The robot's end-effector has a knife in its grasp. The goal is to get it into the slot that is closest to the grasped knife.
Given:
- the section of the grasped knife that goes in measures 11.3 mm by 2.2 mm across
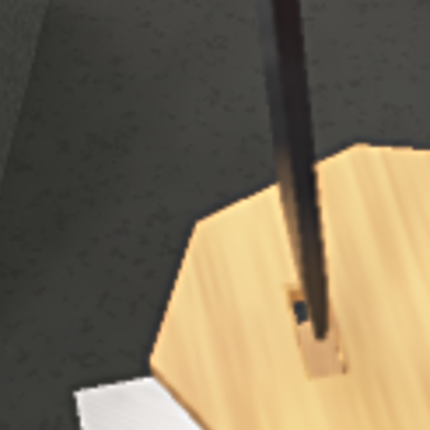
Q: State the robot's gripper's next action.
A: It's lined up and straight, so slide it straight in.
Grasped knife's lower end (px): (311, 303)
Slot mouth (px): (315, 327)
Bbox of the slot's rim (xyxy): [287, 281, 345, 375]
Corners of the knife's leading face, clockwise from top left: (294, 267), (306, 265), (327, 339), (315, 341)
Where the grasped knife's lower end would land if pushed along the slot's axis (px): (314, 327)
